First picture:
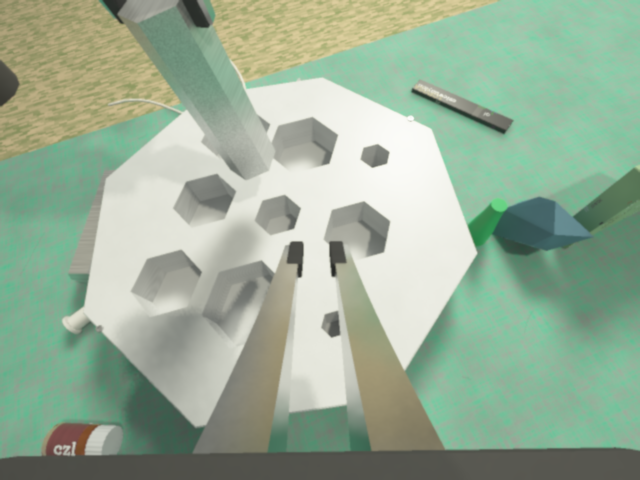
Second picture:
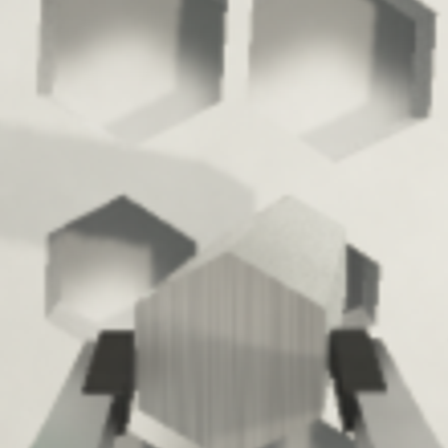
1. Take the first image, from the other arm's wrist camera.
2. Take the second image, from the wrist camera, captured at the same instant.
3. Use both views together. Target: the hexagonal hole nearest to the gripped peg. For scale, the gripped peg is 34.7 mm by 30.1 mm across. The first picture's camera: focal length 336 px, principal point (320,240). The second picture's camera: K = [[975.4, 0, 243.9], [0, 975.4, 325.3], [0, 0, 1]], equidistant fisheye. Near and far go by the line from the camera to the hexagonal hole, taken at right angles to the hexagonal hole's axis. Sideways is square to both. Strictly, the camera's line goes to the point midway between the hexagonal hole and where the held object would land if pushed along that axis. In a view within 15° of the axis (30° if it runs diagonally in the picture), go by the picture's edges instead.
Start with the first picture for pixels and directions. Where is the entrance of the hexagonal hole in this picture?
(277,214)
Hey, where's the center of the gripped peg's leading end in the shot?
(252,160)
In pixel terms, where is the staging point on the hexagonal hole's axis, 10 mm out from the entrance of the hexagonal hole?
(275,207)
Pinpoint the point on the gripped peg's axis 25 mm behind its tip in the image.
(237,135)
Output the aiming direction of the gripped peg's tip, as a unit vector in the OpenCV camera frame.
[0.22, 0.44, 0.87]
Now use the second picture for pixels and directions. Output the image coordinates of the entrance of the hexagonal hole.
(325,292)
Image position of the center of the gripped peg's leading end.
(289,259)
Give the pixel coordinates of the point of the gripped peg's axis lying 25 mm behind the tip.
(280,274)
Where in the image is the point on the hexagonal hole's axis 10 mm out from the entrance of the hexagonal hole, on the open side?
(329,298)
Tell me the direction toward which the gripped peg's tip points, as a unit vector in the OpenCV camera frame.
[0.13, -0.21, 0.97]
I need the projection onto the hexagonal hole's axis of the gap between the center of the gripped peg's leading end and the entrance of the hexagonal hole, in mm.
43.6
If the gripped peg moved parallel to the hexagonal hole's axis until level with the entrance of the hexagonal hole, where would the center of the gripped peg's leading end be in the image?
(279,238)
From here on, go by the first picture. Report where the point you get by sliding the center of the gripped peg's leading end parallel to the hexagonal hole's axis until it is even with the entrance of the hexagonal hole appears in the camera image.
(265,194)
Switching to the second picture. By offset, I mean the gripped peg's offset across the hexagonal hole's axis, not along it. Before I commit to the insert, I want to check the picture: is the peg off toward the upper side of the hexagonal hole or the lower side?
It's off toward the upper side in the picture.
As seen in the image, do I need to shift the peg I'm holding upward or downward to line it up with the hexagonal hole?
downward
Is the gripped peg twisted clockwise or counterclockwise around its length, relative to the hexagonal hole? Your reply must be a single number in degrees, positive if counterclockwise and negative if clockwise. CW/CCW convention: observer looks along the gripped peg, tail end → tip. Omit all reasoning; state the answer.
4
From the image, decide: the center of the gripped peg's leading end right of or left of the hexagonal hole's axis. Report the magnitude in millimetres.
14.6 mm left
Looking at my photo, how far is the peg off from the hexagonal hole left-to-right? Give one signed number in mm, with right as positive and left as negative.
-14.6 mm
